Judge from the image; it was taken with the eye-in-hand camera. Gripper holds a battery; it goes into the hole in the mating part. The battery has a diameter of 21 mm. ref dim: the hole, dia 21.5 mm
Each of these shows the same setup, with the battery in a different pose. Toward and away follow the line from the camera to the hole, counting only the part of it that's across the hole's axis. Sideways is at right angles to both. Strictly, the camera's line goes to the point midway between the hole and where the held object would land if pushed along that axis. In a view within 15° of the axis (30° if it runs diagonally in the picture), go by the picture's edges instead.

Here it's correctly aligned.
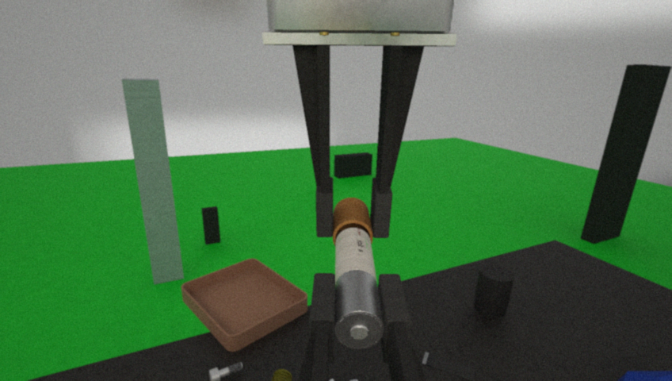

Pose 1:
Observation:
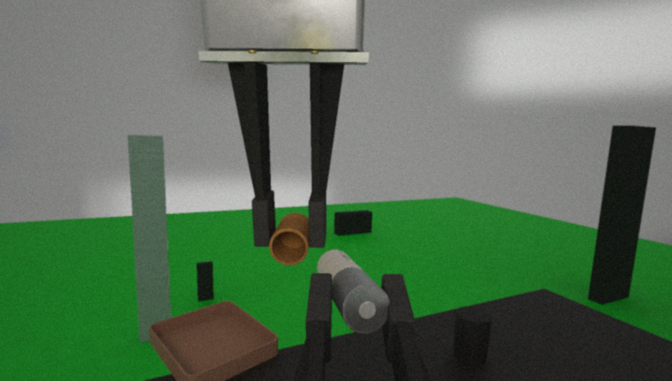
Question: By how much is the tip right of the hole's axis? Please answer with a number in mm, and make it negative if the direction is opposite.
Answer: +30.1

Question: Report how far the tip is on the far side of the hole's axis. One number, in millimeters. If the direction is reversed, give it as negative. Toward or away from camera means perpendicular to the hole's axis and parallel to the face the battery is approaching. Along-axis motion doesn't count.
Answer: +2.7

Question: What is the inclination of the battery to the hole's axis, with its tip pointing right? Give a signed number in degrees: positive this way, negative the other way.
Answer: -10.2

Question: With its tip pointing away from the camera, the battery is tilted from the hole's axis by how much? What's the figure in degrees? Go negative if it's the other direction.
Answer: +13.3

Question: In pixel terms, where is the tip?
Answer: (334, 266)

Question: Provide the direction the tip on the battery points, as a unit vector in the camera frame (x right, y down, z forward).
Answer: [-0.20, -0.05, 0.98]

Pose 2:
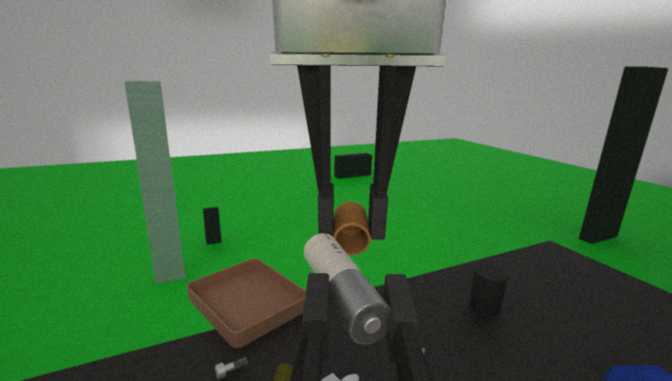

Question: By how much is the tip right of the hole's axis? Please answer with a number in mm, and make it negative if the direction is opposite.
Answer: -19.8

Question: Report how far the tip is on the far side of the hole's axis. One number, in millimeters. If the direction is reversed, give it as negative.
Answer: -7.2

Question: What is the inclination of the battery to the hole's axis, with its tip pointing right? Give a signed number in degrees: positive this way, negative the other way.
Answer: -21.0

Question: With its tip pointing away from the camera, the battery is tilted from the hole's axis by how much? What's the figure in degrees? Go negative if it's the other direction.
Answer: +4.2

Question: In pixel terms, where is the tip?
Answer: (320, 249)

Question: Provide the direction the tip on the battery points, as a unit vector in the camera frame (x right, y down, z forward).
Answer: [-0.35, -0.31, 0.88]

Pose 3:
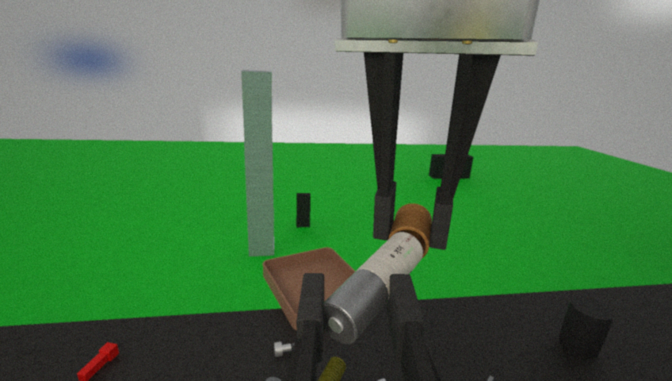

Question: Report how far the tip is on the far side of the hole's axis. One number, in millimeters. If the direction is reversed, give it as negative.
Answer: -4.7

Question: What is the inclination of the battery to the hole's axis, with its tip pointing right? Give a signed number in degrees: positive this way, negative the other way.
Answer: +18.3

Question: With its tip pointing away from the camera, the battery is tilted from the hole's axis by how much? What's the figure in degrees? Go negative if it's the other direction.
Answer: -2.9

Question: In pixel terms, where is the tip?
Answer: (406, 248)

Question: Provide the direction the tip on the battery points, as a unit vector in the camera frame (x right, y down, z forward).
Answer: [0.58, -0.35, 0.74]

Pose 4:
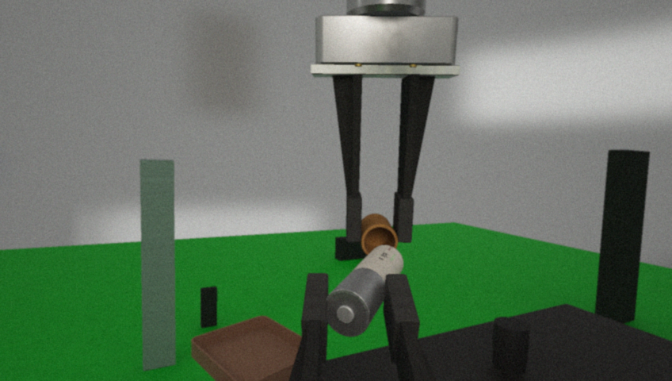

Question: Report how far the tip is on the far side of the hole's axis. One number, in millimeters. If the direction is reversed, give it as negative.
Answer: +3.2

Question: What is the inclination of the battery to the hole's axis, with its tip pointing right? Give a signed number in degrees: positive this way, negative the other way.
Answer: +19.7

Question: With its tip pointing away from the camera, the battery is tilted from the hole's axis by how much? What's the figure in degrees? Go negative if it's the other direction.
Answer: +9.4

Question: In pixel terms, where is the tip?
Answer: (386, 261)

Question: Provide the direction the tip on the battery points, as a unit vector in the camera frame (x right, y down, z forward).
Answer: [0.37, -0.13, 0.92]

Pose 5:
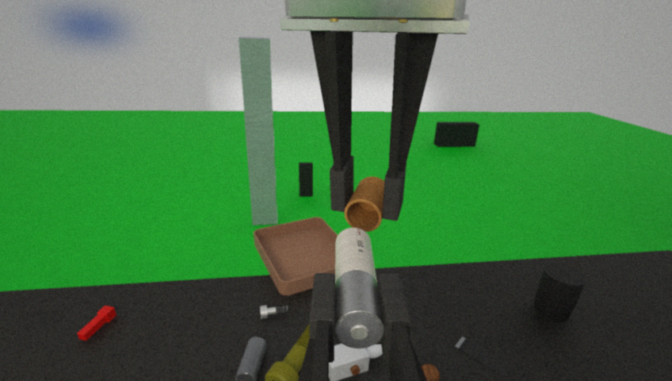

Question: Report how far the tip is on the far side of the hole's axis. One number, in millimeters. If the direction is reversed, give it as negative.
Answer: +4.5

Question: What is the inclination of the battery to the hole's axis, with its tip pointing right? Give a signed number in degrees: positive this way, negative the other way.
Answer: -14.4

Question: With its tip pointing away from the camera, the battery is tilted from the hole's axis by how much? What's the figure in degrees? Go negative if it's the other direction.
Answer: +11.6

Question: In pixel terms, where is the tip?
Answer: (353, 242)

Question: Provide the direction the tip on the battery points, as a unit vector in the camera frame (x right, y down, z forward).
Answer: [0.01, -0.40, 0.92]

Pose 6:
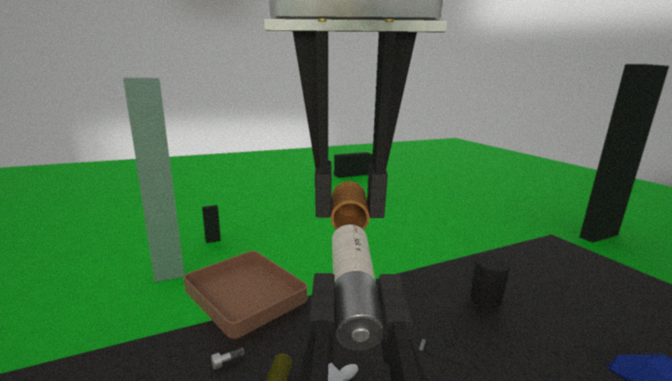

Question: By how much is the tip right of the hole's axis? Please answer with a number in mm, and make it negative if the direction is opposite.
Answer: -1.2

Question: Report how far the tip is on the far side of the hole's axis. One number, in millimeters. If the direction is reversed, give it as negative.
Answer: +3.9

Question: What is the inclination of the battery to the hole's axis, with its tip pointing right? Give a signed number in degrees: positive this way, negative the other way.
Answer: -2.1

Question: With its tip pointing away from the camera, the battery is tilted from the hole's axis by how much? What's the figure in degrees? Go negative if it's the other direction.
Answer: -3.6

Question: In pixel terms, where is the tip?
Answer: (349, 239)

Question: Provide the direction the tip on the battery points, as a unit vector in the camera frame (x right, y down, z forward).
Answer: [-0.03, -0.45, 0.89]
